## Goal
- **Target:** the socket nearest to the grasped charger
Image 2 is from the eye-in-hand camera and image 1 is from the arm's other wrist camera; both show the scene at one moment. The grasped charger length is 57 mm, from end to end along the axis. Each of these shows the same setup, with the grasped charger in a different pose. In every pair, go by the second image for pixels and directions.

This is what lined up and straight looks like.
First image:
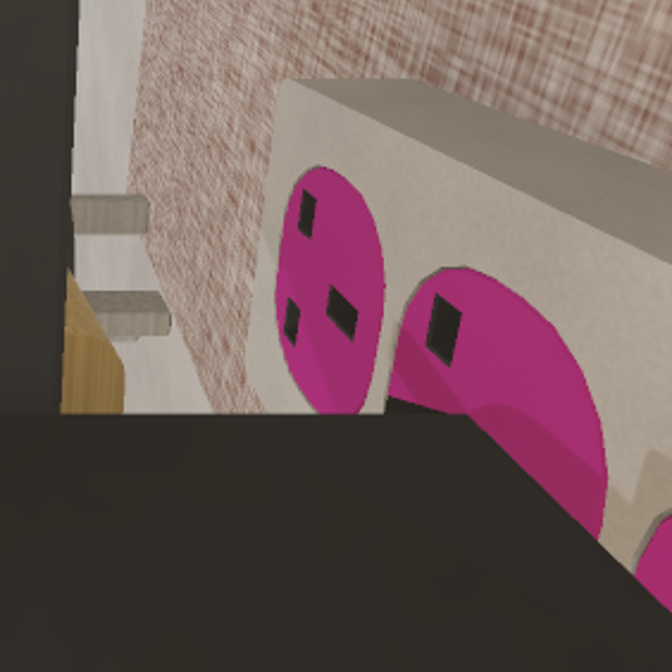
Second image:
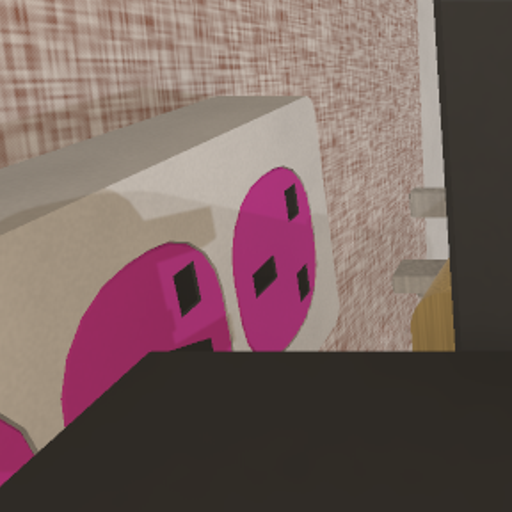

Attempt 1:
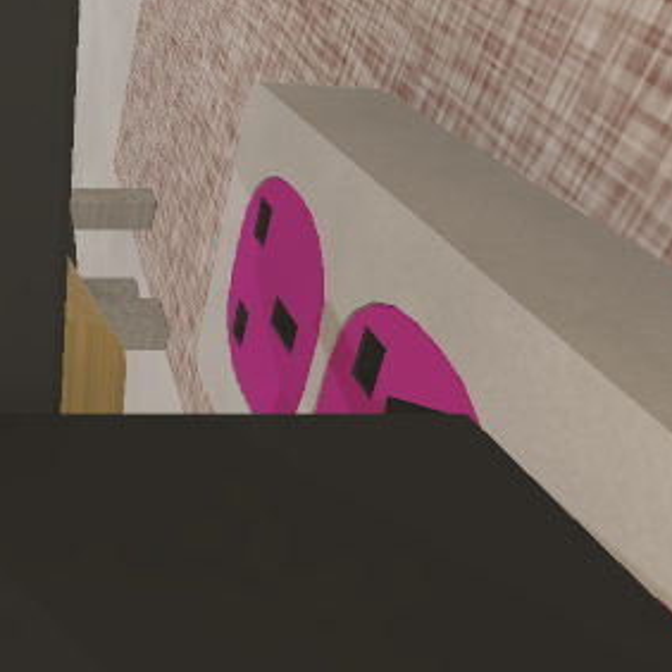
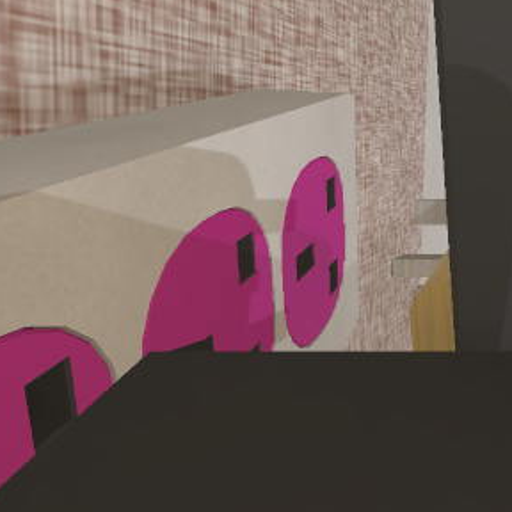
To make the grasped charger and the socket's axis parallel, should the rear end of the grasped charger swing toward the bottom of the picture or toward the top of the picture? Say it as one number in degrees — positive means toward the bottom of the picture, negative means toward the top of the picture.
2.3
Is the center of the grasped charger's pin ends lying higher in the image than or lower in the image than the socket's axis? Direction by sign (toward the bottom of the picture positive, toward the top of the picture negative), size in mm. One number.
1.8
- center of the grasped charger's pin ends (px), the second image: (405, 260)
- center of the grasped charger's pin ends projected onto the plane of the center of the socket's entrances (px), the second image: (315, 257)
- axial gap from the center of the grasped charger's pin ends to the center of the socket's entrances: 20.7 mm
